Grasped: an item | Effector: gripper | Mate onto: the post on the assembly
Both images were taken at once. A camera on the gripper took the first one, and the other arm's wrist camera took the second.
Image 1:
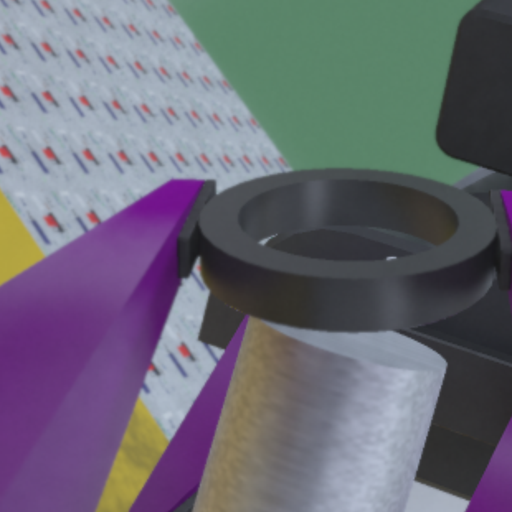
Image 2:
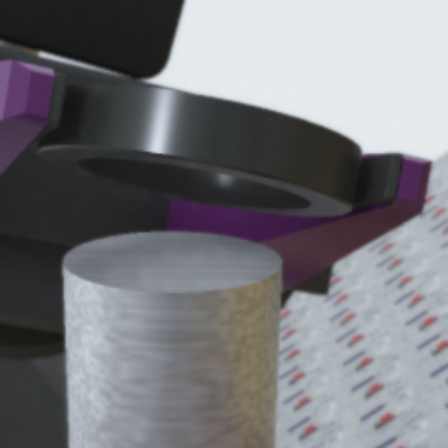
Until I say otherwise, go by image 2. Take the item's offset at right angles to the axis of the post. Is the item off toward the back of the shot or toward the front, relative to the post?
Toward the back
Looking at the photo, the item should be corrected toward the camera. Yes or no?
Yes
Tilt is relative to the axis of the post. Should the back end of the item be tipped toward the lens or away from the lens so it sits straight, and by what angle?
Toward the lens, 19°
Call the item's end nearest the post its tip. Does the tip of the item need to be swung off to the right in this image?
Yes.
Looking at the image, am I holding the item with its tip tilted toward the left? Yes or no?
Yes
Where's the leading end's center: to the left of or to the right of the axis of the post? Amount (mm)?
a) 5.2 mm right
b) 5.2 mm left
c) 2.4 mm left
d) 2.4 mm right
d
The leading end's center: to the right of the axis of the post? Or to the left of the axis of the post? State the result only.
right
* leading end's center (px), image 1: [347, 266]
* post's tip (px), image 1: [349, 335]
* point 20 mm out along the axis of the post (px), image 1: [395, 179]
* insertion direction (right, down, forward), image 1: [-0.28, 0.96, -0.02]
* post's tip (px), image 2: [172, 259]
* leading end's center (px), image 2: [194, 185]
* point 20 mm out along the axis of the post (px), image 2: [173, 78]
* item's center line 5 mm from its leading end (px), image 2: [202, 140]
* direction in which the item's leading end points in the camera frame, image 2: [-0.17, 0.98, 0.06]
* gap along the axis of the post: 8.2 mm
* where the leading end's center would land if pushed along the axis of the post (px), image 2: [193, 256]
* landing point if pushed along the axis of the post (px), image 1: [328, 330]
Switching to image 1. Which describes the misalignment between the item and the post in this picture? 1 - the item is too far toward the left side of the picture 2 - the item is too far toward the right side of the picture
1
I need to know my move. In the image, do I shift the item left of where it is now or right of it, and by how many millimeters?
Right of it, 2.6 mm
